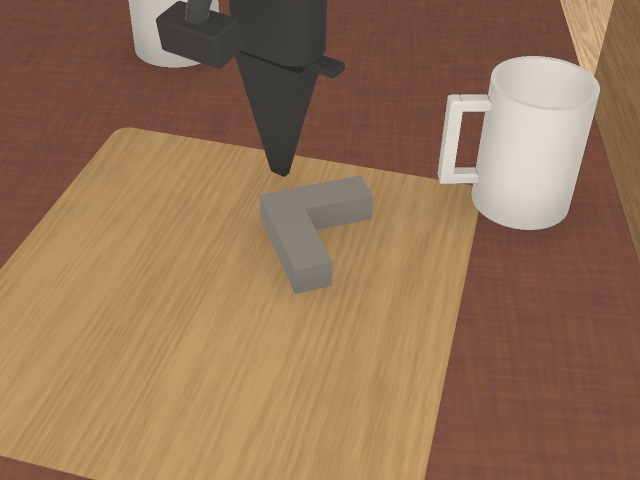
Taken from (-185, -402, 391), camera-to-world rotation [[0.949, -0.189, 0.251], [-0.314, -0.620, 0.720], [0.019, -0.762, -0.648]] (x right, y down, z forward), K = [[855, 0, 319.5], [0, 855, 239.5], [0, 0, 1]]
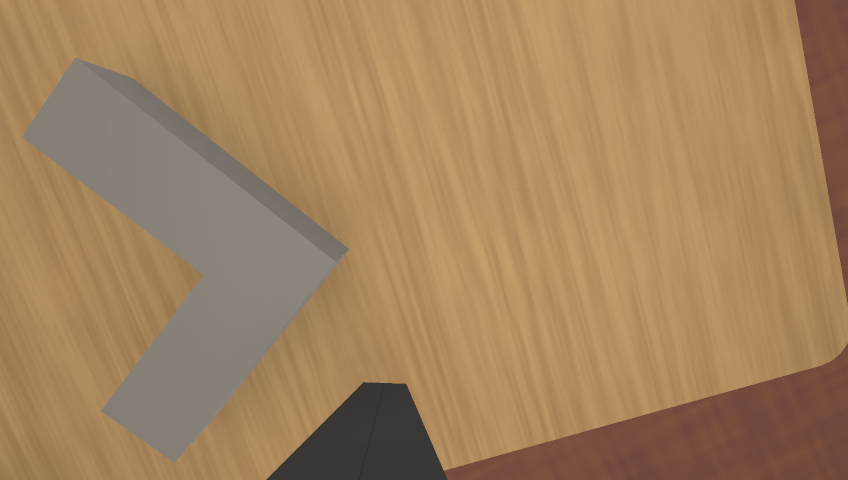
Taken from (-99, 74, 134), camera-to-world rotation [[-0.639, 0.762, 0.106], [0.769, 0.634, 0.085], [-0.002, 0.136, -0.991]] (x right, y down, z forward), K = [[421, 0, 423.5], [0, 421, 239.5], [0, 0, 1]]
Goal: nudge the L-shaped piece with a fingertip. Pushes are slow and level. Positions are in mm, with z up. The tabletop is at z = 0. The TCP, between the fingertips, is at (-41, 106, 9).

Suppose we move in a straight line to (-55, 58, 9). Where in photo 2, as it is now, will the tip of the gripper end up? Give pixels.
(290, 259)

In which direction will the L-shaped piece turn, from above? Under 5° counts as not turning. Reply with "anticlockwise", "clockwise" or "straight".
anticlockwise

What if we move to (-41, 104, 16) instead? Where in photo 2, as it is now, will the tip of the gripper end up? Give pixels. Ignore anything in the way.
(378, 397)
